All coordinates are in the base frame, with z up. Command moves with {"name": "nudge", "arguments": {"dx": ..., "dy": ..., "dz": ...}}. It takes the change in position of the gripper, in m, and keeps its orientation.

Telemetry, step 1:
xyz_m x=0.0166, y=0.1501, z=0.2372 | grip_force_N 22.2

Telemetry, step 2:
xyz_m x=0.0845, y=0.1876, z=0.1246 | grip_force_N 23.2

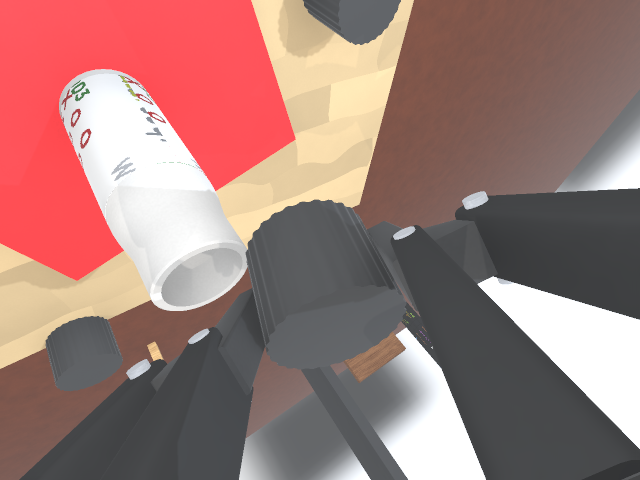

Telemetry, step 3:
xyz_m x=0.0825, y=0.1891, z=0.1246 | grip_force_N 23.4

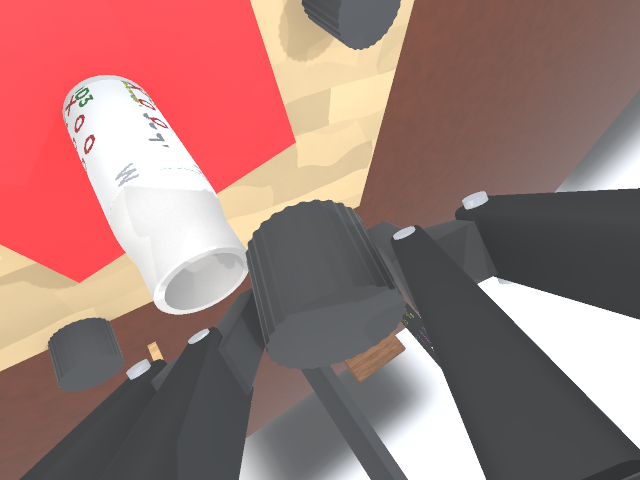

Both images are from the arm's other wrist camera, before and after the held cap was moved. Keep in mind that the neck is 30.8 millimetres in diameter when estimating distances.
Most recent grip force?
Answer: 23.4 N
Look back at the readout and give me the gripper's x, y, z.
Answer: x=0.0825, y=0.1891, z=0.1246
